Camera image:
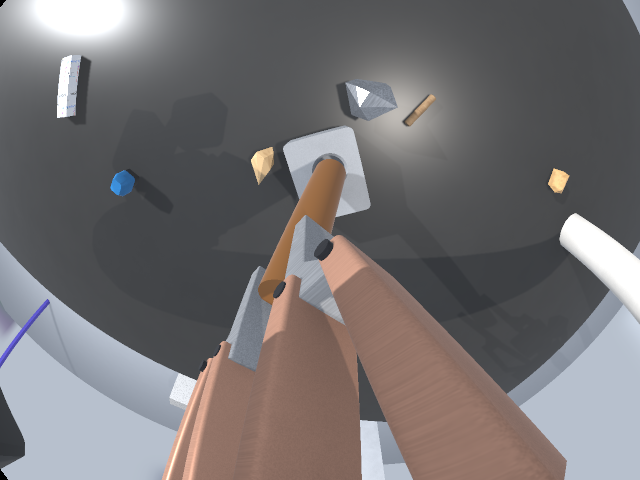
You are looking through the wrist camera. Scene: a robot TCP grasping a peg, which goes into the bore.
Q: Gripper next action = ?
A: Tilt the peg's rear end 11 deg right and 13 deg up in the image, pivoting on its leading end. Then push it straight in.
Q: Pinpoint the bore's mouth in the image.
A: (330, 170)
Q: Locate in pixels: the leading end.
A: (330, 173)
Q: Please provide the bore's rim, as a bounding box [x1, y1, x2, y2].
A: [314, 156, 345, 185]
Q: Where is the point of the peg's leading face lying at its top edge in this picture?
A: (329, 158)
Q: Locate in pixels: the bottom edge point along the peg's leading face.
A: (330, 186)
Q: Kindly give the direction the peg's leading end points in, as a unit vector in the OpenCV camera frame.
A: [0.17, -0.65, 0.74]
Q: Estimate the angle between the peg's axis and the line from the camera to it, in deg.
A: 28 deg
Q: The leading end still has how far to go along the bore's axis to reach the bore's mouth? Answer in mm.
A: Unclear when looking along the axis: probably 0 to 14 mm. A look from the side would help.
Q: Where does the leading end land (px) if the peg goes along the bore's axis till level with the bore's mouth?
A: (330, 170)
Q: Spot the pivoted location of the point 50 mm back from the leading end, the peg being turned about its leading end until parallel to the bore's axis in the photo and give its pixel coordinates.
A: (333, 196)
